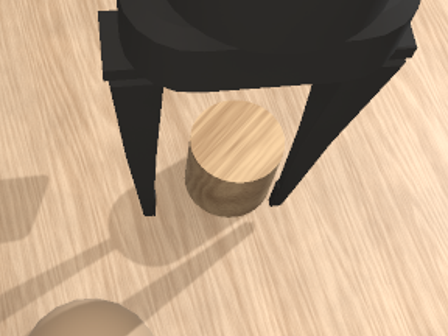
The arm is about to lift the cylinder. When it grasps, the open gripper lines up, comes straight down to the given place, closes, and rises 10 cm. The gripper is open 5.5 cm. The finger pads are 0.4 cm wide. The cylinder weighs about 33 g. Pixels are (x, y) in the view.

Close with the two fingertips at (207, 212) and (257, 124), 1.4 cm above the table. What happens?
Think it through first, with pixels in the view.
Way in: clear.
The fingers overlap it by 2.3 cm from their tips.
Width at the pads: 4.2 cm
Once gripped, the pads press on it head-on.
Weight: about 33 g
Center of mass: (232, 160), 0.2 cm horizontally from the middle of where it's gripped
The pads can hold that.
Answer: It's held firmly, and lifts cleanly.
